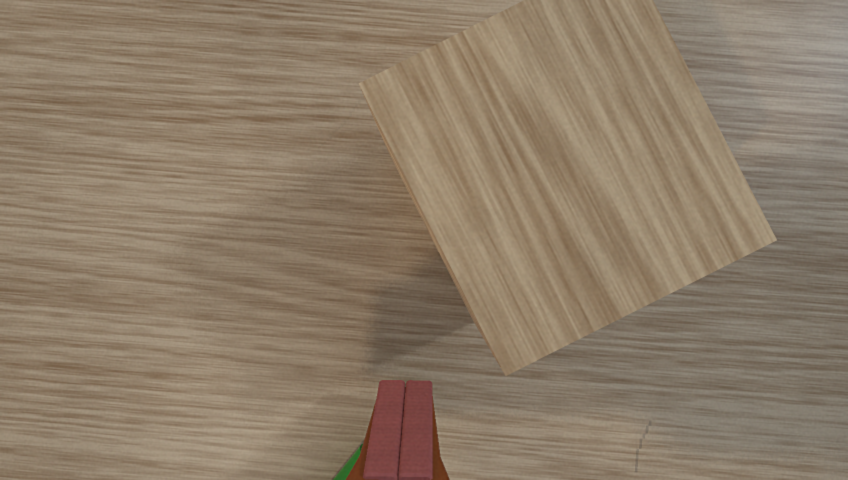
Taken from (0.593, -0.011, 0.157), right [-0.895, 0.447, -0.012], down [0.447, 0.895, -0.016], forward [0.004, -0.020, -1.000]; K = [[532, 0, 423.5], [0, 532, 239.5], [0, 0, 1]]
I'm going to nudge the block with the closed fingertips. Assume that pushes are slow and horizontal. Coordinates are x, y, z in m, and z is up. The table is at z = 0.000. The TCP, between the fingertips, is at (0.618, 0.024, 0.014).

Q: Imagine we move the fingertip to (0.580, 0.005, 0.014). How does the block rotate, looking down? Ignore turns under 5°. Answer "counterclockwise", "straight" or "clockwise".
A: counterclockwise
